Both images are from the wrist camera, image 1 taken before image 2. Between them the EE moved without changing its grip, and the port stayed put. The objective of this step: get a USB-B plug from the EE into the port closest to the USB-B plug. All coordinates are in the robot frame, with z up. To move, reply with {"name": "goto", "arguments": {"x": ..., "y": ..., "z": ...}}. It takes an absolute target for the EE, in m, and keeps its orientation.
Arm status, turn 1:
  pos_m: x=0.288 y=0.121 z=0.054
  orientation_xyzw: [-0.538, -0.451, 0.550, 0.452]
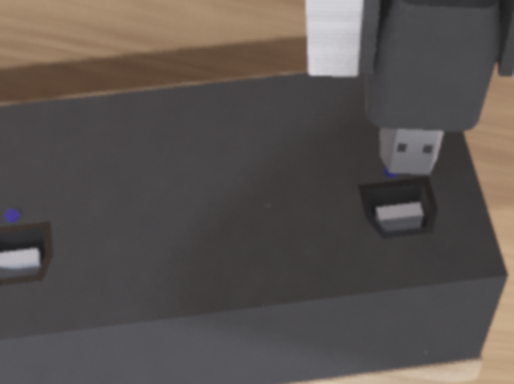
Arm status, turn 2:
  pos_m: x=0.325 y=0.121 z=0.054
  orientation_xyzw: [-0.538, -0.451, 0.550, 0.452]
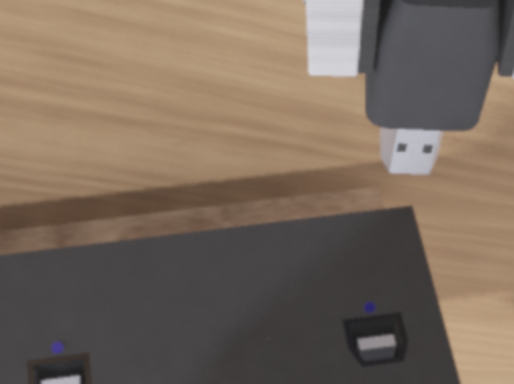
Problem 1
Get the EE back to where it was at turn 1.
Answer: {"name": "goto", "arguments": {"x": 0.288, "y": 0.121, "z": 0.054}}
